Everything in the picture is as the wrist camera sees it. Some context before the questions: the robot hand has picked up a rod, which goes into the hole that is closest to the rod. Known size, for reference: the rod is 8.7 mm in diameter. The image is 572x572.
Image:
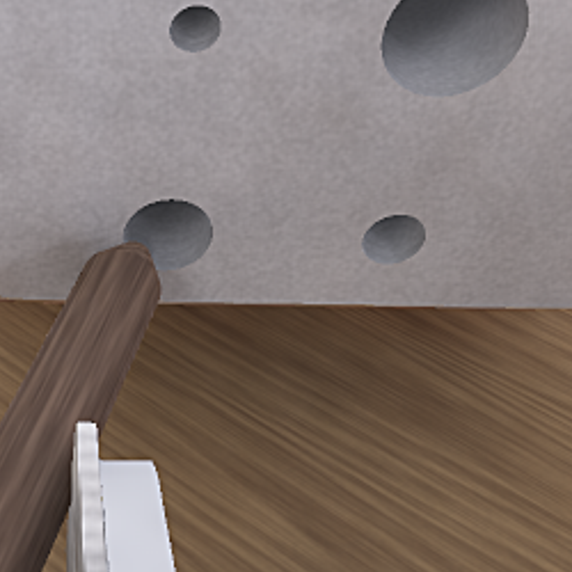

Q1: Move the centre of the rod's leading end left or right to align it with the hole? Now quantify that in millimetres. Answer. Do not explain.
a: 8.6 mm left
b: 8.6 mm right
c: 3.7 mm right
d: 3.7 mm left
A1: c
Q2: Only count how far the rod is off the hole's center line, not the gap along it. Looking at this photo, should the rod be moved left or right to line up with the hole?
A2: It should be moved right.
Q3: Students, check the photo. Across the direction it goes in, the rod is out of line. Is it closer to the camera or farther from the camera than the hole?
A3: Farther
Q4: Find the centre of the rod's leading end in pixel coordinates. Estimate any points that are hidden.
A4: (135, 253)
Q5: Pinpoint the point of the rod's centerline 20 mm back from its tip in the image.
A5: (76, 376)
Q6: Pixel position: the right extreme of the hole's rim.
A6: (212, 228)
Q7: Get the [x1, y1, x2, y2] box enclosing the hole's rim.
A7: [122, 199, 212, 270]
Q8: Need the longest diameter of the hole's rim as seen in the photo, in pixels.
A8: 90
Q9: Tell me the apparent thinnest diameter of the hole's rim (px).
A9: 70
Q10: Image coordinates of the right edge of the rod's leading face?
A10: (150, 254)
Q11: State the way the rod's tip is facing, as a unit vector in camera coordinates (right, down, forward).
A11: [0.37, -0.57, 0.74]
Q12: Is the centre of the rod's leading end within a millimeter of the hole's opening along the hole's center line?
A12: Yes
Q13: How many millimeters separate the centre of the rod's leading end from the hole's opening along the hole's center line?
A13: 0.8 mm
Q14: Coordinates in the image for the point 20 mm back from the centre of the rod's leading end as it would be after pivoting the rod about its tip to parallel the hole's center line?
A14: (154, 385)
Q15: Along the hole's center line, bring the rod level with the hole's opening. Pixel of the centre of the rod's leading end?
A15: (135, 249)
